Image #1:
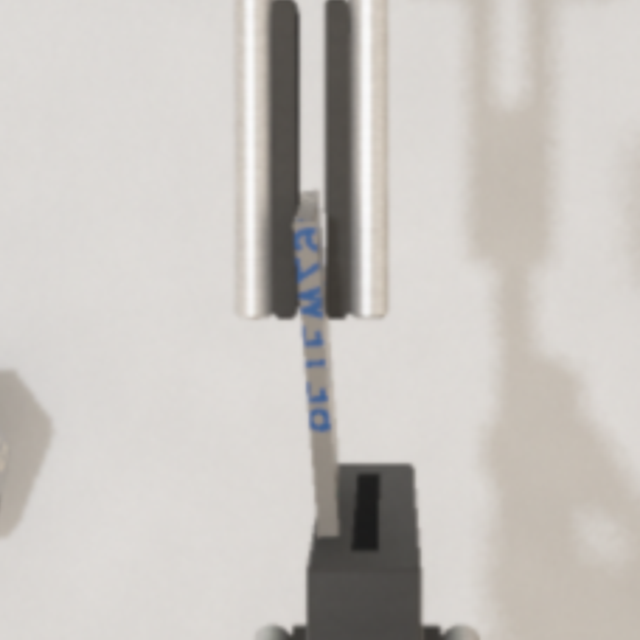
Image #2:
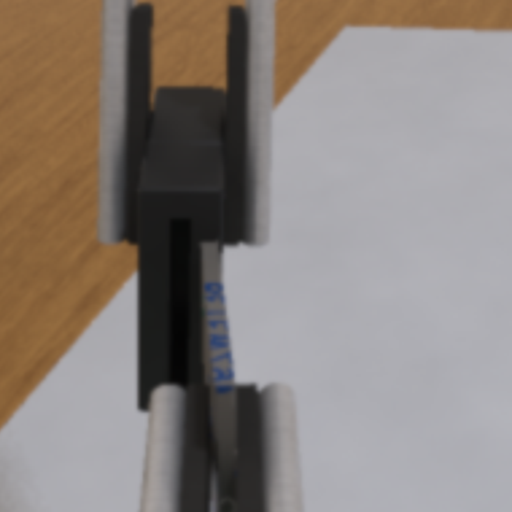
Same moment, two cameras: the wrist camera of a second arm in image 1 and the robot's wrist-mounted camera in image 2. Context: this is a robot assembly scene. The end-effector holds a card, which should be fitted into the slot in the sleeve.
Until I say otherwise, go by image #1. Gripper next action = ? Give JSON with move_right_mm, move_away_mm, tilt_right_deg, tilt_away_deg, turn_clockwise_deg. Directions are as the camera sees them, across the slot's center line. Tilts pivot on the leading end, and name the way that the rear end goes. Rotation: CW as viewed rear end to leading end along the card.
{"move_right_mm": 4.1, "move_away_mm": -2.9, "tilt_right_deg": 4, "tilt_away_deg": 3, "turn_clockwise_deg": 2}
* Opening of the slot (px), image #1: [366, 508]
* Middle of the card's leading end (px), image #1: [329, 493]
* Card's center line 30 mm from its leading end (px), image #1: [309, 222]
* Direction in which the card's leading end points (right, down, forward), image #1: [0.06, 0.99, 0.14]
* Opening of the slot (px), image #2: [179, 304]
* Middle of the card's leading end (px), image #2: [211, 327]
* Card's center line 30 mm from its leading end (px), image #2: [225, 477]
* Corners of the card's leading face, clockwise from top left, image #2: [200, 241], [217, 241], [221, 409], [205, 410]
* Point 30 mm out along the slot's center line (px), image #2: [167, 461]
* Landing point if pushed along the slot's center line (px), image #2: [211, 324]
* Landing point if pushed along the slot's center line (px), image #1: [329, 499]

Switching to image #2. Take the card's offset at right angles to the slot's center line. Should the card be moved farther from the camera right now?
No

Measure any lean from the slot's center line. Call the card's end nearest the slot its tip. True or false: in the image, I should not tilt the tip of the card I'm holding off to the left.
True

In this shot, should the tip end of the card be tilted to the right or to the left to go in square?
It should be tilted to the right.
